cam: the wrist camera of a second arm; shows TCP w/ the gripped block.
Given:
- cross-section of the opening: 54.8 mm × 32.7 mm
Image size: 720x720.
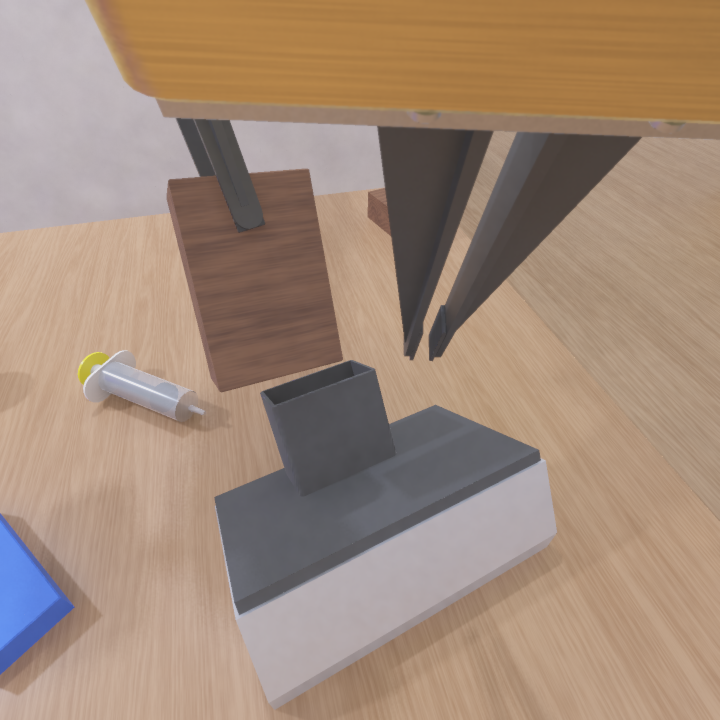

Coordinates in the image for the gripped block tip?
(276,370)
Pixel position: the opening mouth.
(316,380)
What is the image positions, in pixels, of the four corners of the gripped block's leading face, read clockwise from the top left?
(212,379), (319,353), (341,361), (221,392)
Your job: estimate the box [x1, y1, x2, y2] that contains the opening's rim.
[262, 360, 372, 405]
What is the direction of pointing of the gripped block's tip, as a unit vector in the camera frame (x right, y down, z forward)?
[0.16, 0.96, 0.22]
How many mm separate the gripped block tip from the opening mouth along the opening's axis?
22.1 mm
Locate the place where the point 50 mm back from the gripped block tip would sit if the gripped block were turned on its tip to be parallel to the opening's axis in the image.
(240,256)
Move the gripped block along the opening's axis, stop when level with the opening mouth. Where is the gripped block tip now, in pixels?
(290,416)
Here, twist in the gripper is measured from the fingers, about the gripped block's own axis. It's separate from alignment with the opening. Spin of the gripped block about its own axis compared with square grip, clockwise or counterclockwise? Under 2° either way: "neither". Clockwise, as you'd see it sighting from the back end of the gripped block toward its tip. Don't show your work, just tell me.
neither
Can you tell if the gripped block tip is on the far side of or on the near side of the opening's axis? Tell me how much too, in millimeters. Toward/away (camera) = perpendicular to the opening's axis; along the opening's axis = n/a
Near side, 45.4 mm
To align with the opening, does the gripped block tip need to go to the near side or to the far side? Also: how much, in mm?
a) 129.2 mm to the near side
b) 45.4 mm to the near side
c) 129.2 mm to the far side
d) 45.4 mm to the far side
d
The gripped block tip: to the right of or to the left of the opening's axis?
Left
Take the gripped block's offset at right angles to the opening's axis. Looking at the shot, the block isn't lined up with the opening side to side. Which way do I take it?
Right
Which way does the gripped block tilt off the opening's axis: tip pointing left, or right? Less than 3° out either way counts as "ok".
Left
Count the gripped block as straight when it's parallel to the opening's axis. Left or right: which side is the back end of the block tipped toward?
Right
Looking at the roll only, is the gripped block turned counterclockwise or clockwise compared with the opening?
Counterclockwise
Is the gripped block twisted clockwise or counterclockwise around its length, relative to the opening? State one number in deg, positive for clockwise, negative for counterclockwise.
-2
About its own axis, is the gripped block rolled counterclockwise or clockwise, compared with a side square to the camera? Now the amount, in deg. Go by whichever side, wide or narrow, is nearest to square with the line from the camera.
Counterclockwise, 12°
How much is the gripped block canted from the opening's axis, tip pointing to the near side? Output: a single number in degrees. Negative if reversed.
1
